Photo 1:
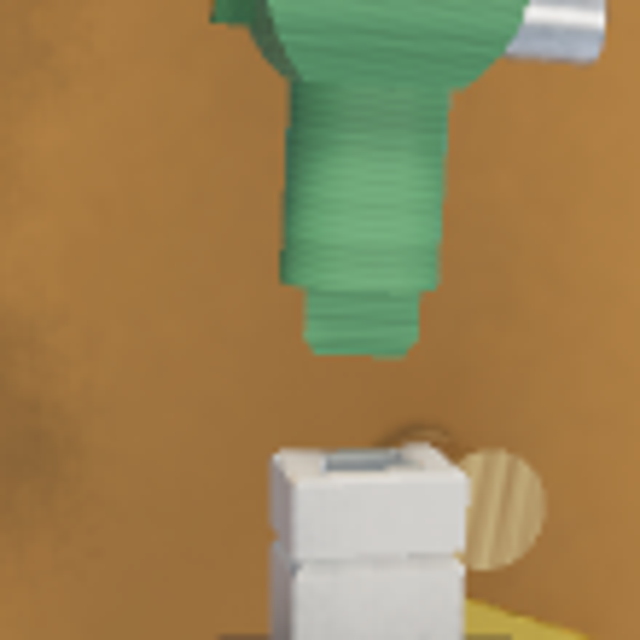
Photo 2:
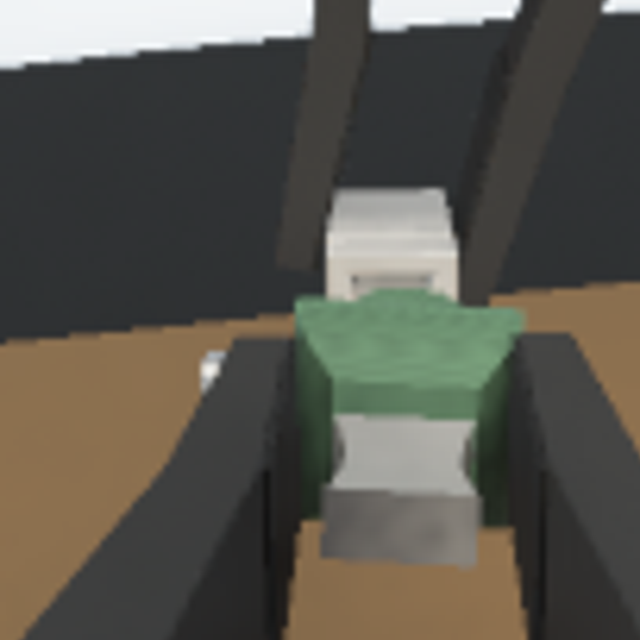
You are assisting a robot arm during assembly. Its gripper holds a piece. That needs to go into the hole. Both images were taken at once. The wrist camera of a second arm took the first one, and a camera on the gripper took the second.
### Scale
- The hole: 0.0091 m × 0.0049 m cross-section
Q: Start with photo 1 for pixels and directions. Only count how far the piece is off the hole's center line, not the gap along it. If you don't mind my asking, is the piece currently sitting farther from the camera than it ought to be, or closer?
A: closer
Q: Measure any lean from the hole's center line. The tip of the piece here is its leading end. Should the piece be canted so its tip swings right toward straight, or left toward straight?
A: Right
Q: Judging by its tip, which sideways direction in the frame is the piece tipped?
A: Left
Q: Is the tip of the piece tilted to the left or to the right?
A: The tip is tilted to the left.
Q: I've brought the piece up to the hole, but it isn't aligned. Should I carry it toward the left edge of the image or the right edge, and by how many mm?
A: The right edge, 1 mm
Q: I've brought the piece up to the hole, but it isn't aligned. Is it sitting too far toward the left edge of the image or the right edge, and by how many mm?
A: The left edge, 1 mm
